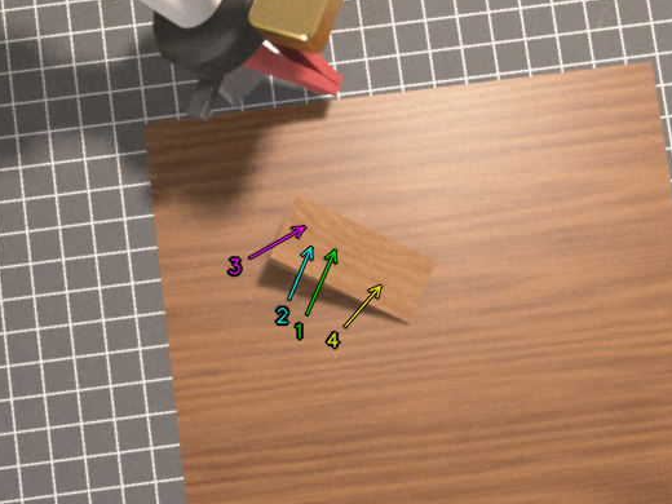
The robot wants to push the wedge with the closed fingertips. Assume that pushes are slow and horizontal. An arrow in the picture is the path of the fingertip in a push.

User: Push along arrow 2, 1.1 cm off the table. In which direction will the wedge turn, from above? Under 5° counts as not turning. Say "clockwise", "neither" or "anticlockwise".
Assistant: clockwise
